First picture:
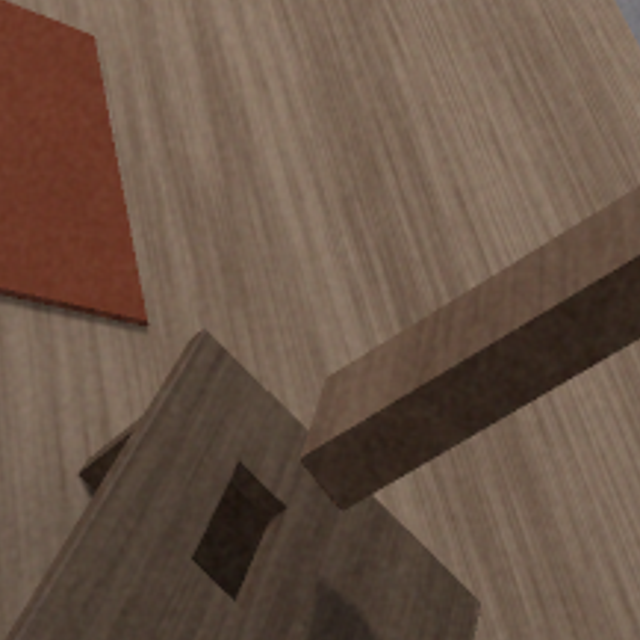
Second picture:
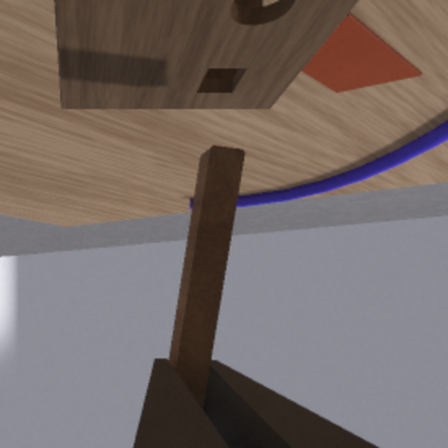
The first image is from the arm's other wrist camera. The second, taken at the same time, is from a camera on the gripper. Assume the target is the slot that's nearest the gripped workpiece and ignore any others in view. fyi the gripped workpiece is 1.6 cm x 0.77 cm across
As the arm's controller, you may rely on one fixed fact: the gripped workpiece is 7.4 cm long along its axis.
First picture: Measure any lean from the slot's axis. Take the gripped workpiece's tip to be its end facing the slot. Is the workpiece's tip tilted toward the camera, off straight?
Yes.
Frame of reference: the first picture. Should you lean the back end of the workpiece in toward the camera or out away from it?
toward
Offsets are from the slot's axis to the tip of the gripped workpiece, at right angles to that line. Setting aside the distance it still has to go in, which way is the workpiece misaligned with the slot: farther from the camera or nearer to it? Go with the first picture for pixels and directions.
Farther
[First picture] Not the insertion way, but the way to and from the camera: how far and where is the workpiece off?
2.6 mm too far from the camera
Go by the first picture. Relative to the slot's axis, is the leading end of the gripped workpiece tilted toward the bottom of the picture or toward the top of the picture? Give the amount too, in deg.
Up, 5°
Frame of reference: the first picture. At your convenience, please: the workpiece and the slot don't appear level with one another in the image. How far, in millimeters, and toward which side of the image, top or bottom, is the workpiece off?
Toward the top, 2.2 mm
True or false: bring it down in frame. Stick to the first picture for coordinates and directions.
True
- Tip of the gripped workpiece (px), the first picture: (329, 444)
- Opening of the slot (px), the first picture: (241, 532)
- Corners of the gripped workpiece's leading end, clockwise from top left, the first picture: (323, 387), (356, 428), (336, 506), (300, 461)
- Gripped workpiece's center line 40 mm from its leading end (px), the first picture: (624, 268)
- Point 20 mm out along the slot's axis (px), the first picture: (360, 446)
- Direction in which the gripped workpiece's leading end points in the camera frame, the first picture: [-0.80, 0.55, 0.23]
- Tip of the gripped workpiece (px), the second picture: (222, 151)
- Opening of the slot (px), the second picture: (220, 81)
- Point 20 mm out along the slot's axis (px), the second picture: (219, 170)
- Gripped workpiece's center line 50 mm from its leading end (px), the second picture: (188, 364)
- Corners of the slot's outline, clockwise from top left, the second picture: (208, 68), (247, 68), (232, 92), (196, 92)
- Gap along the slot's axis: 14.9 mm
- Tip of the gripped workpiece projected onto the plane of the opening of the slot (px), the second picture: (223, 85)
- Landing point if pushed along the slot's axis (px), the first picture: (243, 506)
